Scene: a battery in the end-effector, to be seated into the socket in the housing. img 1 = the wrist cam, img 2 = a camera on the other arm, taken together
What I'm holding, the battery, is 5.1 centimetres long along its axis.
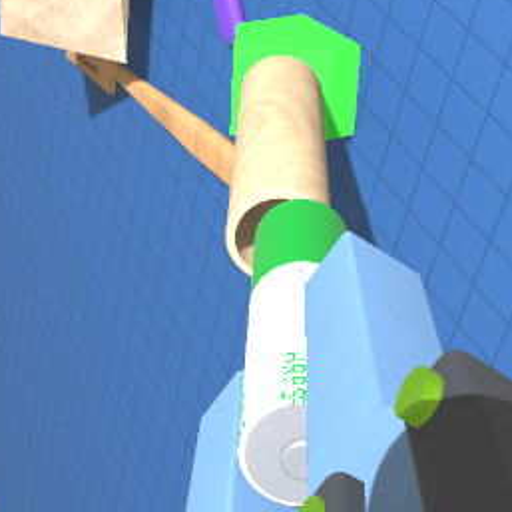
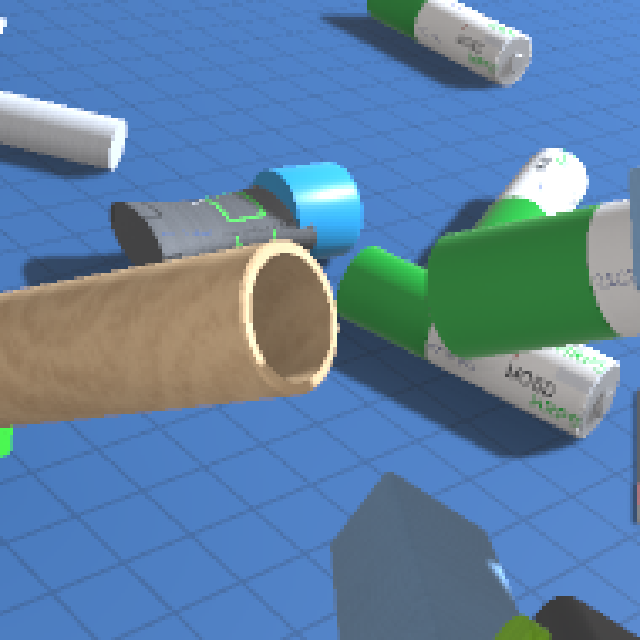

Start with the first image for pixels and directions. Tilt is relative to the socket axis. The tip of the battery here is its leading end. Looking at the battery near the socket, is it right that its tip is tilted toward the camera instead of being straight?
No
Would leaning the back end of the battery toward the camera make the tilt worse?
Yes
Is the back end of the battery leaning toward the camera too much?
Yes
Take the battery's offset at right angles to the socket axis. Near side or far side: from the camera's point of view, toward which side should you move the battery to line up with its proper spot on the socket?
Far side
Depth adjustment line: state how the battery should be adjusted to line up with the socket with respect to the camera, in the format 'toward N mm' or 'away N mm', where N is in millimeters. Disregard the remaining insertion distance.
away 8.8 mm
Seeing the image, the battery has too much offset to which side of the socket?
The right
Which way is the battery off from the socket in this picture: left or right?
right
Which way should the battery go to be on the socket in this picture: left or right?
left
